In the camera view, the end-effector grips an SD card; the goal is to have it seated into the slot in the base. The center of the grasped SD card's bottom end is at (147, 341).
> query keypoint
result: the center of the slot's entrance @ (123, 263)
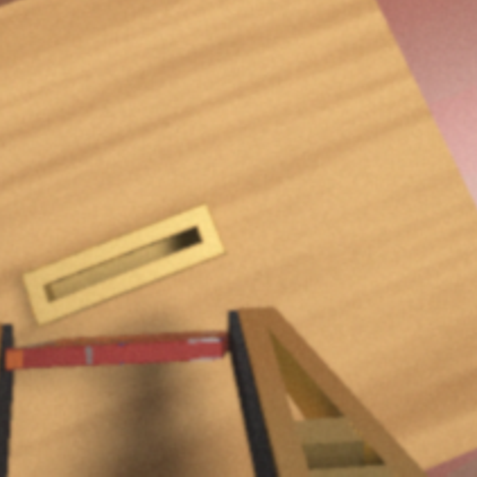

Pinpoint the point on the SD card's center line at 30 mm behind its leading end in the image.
(114, 353)

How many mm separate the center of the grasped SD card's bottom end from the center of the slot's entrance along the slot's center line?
Unclear when looking along the axis: roughly 0 to 14 mm. A side view would settle it.

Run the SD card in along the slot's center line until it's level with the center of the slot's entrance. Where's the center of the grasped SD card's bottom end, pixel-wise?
(147, 340)

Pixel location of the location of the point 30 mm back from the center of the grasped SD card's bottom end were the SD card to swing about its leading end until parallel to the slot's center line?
(146, 358)

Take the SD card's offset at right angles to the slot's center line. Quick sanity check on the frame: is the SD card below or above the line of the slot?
Below

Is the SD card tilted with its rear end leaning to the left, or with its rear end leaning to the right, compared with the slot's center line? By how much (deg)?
left, 7 degrees

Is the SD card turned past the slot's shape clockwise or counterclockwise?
clockwise

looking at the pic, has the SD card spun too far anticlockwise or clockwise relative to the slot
clockwise

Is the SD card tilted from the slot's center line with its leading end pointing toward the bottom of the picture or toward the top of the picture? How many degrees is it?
down, 1 degree

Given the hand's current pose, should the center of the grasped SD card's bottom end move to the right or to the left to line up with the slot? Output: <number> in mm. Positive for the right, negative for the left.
-3

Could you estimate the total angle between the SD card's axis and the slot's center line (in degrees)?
7 degrees
